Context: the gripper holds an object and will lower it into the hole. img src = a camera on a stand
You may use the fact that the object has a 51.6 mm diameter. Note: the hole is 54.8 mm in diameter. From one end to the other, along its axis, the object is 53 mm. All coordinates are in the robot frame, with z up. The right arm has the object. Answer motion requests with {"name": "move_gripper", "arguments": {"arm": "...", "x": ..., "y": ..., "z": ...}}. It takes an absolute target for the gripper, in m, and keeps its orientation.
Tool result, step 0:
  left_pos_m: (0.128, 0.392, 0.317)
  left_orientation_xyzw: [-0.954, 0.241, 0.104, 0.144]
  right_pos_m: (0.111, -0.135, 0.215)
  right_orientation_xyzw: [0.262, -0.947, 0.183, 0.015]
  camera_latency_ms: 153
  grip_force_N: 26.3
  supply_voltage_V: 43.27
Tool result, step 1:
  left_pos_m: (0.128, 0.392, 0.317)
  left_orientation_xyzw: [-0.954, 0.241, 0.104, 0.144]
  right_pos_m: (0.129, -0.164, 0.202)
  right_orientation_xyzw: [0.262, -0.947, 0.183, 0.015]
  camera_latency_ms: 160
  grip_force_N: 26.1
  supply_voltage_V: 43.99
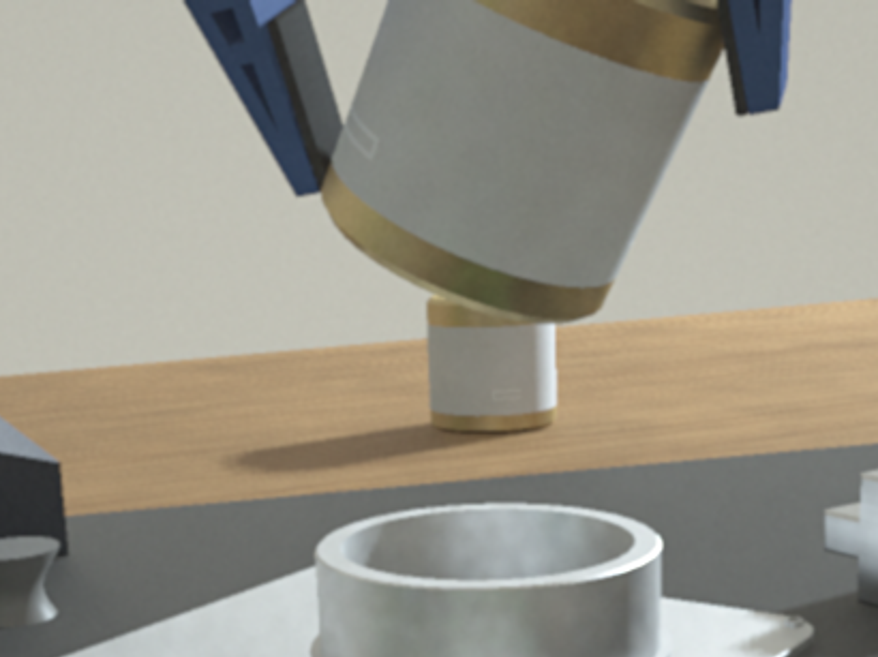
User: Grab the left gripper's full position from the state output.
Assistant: (0.128, 0.392, 0.317)

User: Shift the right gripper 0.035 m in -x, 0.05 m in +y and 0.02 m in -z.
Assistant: {"name": "move_gripper", "arguments": {"arm": "right", "x": 0.094, "y": -0.114, "z": 0.182}}

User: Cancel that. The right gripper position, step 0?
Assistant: (0.111, -0.135, 0.215)
